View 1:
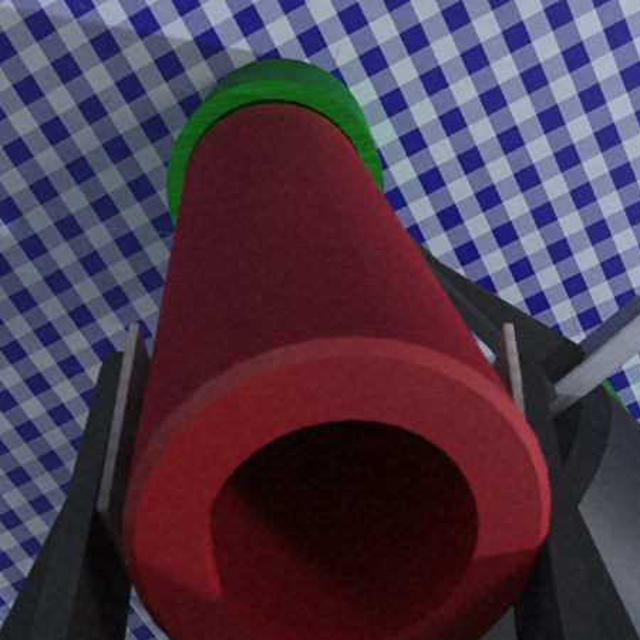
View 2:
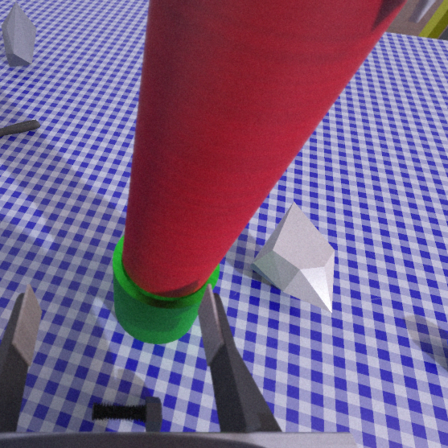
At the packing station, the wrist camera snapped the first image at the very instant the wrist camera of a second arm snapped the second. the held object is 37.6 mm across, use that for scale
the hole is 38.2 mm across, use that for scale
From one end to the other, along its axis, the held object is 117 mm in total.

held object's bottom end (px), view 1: (275, 196)
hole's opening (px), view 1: (275, 192)
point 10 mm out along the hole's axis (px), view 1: (273, 204)
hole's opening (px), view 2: (165, 260)
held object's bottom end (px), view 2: (167, 256)
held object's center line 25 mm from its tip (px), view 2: (182, 216)
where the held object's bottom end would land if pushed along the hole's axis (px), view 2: (166, 260)
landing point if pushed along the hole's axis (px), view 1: (276, 192)
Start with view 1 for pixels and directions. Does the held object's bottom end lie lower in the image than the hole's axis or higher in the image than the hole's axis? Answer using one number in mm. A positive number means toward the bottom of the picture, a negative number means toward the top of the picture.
0
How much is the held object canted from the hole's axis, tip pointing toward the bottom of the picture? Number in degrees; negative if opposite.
-1
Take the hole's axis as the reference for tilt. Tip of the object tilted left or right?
Left
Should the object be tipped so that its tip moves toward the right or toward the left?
Its tip should move toward the right.
